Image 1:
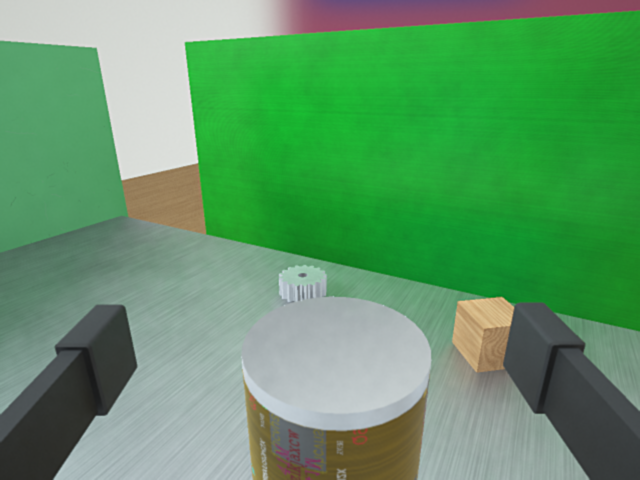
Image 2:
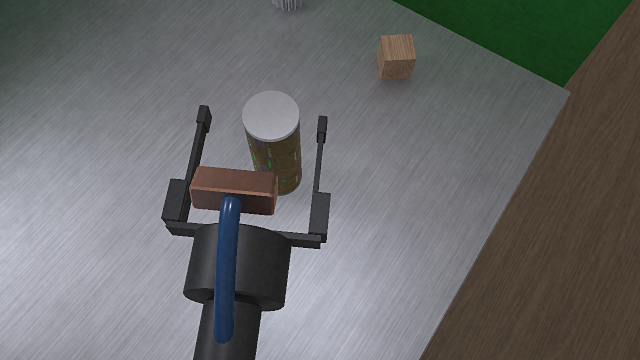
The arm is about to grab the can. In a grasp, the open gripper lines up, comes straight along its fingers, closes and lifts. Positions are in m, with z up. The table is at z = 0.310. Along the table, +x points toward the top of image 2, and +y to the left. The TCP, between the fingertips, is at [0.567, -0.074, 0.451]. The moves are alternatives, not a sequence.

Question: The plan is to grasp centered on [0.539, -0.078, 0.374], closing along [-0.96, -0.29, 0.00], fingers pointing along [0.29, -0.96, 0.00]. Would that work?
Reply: No

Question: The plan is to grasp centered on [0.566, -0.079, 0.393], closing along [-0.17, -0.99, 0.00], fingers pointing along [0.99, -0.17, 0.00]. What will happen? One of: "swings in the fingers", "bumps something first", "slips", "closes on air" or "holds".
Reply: holds

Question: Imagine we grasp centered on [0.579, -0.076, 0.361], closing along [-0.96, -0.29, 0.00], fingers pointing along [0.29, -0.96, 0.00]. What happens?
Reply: It's held firmly, and lifts cleanly.

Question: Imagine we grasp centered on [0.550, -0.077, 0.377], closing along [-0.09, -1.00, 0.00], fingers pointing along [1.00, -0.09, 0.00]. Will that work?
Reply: No

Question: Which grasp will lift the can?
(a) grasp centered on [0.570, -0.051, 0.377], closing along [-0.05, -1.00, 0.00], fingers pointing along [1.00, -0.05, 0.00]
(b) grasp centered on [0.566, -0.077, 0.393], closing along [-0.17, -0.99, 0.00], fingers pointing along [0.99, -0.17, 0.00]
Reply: (b)

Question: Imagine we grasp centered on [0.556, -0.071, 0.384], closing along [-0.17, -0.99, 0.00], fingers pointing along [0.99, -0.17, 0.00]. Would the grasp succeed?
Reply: No.

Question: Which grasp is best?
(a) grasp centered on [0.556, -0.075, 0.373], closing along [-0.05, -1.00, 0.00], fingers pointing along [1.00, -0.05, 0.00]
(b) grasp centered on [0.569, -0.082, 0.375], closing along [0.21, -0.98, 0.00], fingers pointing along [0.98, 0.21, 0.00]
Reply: (b)

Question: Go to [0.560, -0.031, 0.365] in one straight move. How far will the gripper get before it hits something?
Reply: About 0.051 m
